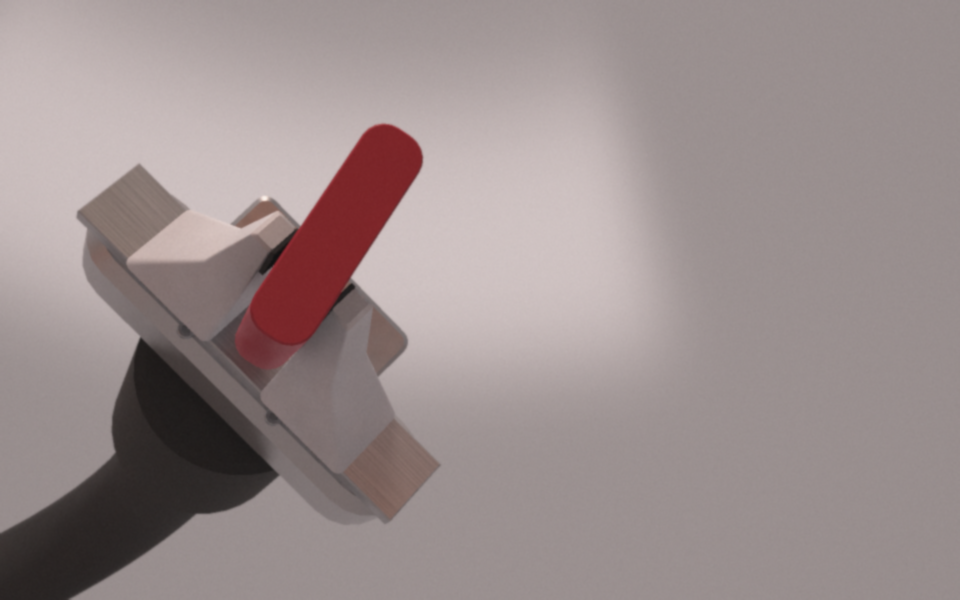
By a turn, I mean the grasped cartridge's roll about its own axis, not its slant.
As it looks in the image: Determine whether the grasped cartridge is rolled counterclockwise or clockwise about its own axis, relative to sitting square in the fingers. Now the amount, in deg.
Counterclockwise, 13°
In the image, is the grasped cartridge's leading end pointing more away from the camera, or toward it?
Toward
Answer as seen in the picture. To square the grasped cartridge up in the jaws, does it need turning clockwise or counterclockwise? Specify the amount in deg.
Clockwise, 13°
